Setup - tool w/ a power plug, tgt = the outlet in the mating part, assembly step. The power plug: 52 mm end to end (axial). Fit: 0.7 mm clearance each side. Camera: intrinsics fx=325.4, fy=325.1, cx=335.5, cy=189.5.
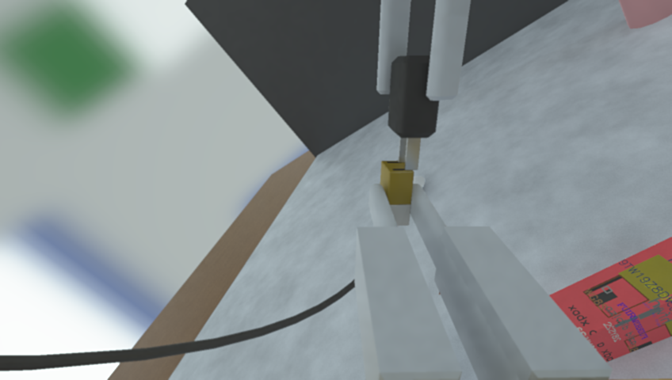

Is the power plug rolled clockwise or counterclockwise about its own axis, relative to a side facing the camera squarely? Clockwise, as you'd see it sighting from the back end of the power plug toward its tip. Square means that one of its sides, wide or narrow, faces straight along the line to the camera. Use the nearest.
Counterclockwise
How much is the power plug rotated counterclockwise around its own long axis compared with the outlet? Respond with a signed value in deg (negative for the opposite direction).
0
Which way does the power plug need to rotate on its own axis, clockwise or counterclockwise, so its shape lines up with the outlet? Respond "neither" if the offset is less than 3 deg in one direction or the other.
neither
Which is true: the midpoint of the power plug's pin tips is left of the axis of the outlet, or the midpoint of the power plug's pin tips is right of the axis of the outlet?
Right
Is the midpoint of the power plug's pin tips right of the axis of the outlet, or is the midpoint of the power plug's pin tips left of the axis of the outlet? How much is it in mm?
5 mm right
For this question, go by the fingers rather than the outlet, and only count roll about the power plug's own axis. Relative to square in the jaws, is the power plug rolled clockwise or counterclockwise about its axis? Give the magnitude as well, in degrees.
27 deg clockwise
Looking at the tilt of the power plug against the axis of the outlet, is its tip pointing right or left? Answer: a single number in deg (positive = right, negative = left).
0
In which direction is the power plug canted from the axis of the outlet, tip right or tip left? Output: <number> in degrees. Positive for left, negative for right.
0
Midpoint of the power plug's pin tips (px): [407, 166]
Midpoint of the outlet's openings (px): [397, 165]
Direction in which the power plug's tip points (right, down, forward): [0.00, 0.93, 0.37]
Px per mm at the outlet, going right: 2.0
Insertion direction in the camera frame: [-0.01, 0.93, 0.36]
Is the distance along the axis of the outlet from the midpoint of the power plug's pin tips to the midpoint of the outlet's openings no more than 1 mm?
Yes
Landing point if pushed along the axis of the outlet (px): [407, 166]
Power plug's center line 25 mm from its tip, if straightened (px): [412, 116]
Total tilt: 1 deg
